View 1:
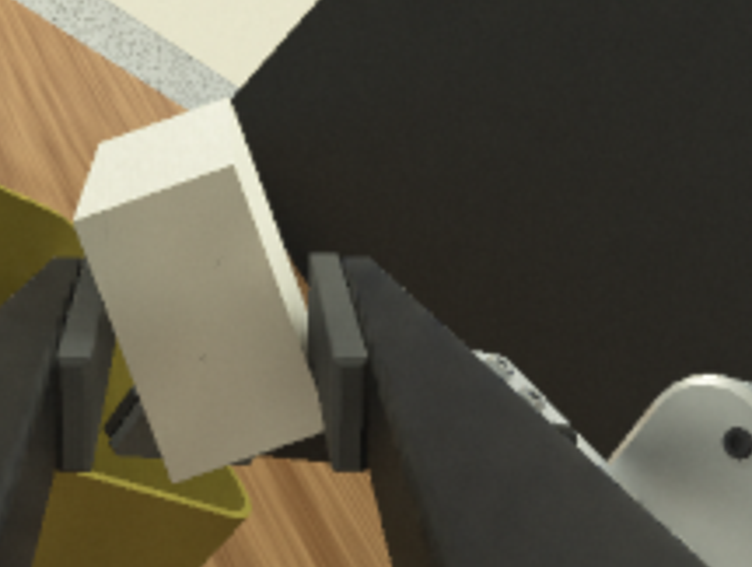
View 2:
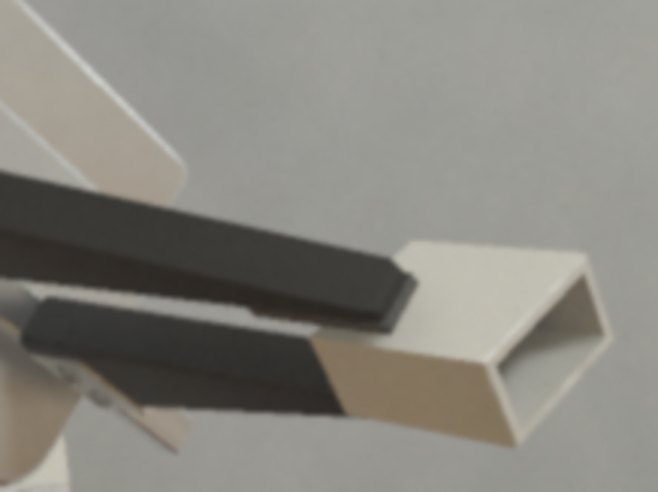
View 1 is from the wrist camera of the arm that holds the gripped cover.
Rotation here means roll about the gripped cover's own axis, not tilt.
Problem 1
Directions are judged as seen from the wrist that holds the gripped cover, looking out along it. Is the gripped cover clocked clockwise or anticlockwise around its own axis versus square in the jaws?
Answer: Anticlockwise
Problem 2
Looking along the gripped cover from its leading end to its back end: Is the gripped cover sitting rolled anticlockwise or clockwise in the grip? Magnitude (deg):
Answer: Clockwise, 20°
